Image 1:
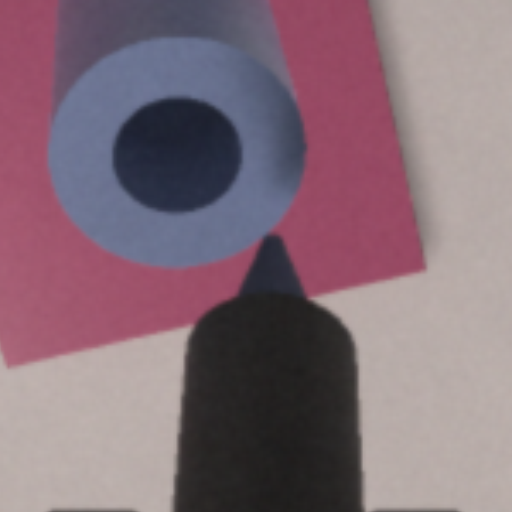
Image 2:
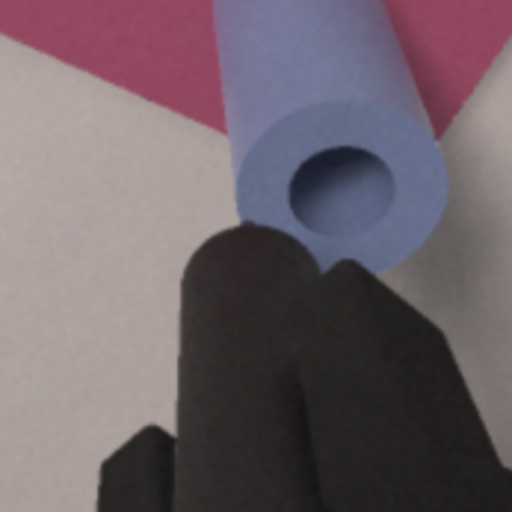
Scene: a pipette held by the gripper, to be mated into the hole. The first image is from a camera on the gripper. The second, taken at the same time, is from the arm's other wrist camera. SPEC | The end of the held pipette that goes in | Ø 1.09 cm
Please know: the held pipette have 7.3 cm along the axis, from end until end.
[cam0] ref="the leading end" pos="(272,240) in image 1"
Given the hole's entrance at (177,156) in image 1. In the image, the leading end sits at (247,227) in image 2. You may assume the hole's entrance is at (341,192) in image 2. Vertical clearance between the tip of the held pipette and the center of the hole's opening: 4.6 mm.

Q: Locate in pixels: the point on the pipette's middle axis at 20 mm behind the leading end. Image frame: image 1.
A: (270,372)
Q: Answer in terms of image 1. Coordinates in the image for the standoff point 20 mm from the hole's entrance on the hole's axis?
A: (186,250)
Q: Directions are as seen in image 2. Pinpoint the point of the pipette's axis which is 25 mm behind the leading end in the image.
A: (254,321)
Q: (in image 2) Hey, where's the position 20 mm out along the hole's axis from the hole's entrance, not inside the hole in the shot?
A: (365,287)
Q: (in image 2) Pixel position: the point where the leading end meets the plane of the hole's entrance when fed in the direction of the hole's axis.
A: (244,206)
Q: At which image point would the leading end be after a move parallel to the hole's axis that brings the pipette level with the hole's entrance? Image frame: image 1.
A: (268,219)
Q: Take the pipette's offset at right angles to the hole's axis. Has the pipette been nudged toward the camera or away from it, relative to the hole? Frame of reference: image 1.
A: Away from it
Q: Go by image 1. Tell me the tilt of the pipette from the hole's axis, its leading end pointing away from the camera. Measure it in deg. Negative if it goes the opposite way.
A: -8
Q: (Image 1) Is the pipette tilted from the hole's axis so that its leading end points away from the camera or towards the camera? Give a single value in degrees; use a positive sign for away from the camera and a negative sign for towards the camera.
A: -8
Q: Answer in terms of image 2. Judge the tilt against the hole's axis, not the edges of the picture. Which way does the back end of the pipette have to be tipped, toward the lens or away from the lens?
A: Away from the lens
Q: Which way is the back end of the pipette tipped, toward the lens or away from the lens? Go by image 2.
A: Toward the lens
